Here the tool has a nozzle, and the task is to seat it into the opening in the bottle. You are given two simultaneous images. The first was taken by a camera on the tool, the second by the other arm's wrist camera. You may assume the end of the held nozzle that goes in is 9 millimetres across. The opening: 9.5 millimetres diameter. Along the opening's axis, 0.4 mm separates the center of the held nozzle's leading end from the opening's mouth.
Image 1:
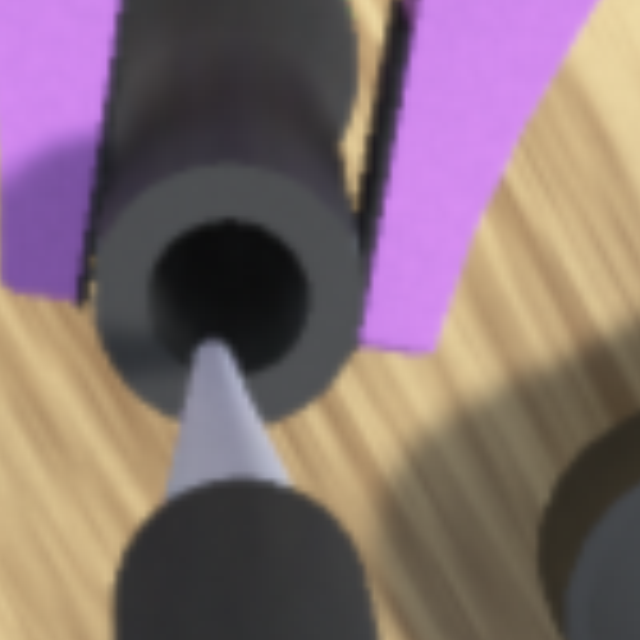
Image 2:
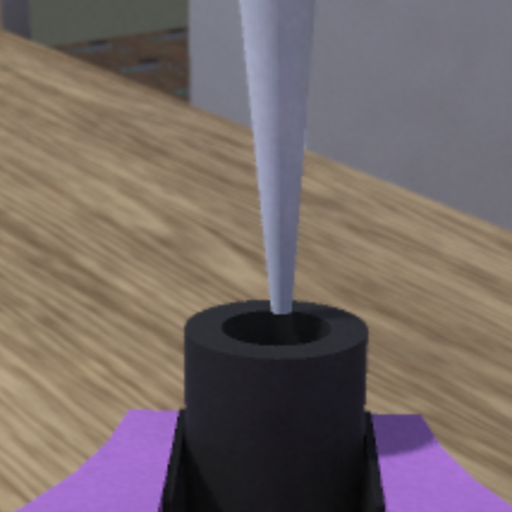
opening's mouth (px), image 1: (228, 299)
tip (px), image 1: (211, 356)
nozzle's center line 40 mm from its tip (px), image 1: (236, 565)
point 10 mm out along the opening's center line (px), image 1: (229, 342)
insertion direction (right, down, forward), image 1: [-0.04, -0.34, 0.94]
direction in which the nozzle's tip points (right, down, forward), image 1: [-0.07, -0.34, 0.94]
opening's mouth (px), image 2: (276, 327)
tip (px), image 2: (281, 311)
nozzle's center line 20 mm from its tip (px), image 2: (278, 86)
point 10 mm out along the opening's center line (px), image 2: (278, 215)
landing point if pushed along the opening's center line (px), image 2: (281, 315)
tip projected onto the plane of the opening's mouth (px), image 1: (211, 355)
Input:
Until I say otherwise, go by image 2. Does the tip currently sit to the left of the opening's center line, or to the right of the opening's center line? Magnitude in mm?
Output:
right, 0.4 mm
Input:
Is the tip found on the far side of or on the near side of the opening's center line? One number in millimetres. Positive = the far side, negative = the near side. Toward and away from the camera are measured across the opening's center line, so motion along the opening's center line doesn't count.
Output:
3.4
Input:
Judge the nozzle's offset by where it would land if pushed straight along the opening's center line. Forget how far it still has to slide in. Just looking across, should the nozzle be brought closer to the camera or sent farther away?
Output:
closer
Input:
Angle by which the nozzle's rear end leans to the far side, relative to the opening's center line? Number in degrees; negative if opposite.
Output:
0
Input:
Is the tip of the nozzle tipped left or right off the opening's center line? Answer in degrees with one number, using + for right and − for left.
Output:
2
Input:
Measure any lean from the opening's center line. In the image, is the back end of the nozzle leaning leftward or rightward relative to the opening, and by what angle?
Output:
Leftward, 2°
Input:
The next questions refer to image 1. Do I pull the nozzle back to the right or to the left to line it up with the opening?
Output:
right
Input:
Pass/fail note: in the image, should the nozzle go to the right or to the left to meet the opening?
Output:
To the right
